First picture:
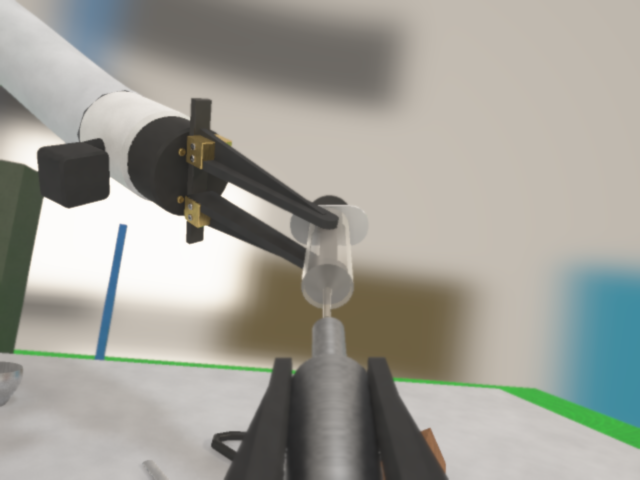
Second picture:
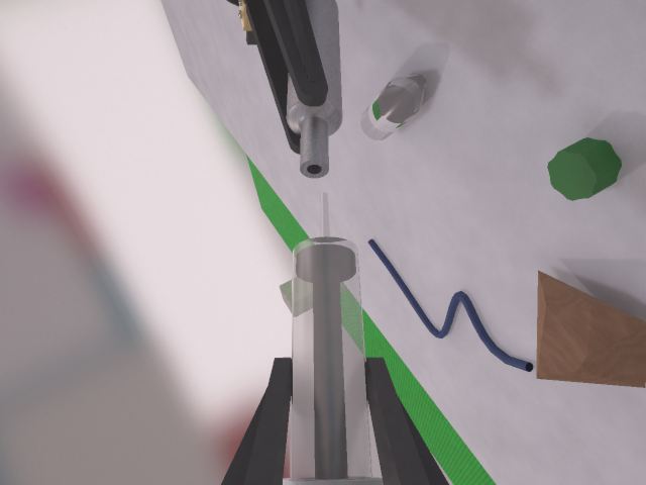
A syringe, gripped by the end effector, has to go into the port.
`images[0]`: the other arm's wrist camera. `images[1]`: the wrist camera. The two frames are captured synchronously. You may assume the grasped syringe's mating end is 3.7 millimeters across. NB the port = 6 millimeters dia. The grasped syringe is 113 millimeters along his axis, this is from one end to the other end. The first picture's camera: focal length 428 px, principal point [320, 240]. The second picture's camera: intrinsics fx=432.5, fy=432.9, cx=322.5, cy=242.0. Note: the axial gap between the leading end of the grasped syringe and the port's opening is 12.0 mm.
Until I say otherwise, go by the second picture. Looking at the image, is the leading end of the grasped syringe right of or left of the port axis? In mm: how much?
3.8 mm right
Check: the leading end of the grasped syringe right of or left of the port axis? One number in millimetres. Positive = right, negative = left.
+3.8
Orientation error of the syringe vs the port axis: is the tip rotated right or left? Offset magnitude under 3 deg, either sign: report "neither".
neither
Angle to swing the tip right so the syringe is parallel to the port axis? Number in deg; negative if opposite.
+1
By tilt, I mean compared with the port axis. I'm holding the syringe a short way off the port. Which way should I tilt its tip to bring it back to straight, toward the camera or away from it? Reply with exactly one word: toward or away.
away
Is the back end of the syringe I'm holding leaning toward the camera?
No.
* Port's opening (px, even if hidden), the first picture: [328, 330]
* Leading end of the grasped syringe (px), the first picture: [326, 319]
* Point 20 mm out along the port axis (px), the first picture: [327, 300]
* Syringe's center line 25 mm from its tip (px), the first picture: [327, 286]
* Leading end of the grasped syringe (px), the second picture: [324, 194]
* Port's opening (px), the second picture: [314, 169]
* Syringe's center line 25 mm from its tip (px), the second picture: [325, 252]
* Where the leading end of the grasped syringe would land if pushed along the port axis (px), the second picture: [323, 169]
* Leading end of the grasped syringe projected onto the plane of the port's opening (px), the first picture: [327, 338]
